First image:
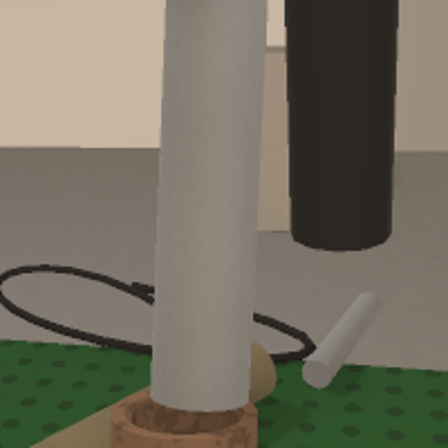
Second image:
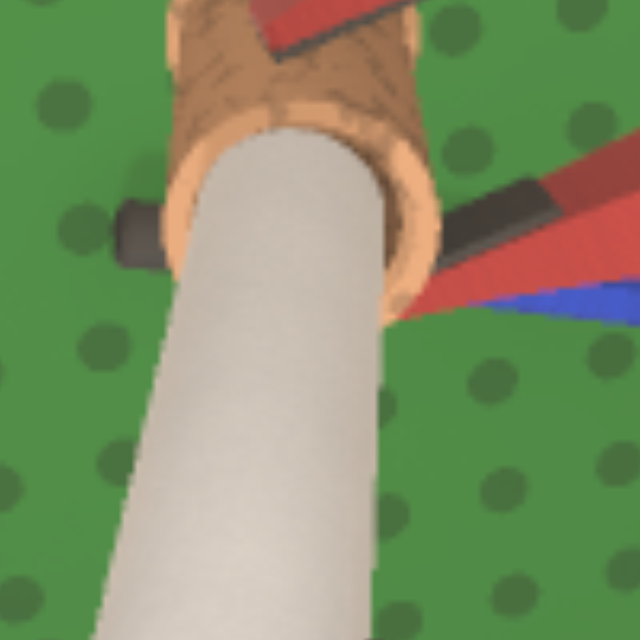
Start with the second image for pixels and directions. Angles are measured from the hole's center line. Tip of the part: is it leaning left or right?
Right.
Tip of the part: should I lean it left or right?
Left.
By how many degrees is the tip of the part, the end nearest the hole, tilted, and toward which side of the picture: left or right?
4.0° to the right
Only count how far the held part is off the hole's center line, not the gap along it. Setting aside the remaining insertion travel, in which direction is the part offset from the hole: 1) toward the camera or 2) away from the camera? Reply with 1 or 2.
1
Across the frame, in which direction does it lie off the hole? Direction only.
left
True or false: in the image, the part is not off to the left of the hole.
False
